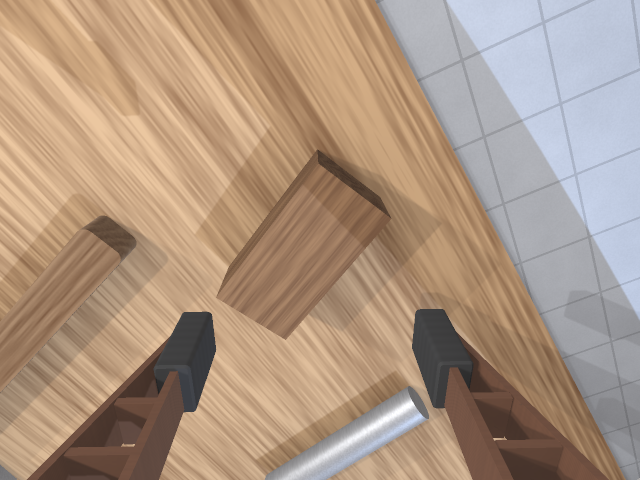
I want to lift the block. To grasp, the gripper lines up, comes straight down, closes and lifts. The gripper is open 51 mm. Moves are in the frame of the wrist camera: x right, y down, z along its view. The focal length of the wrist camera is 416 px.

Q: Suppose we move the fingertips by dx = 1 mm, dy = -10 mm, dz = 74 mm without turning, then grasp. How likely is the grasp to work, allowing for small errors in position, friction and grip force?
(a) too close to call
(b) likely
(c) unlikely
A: c
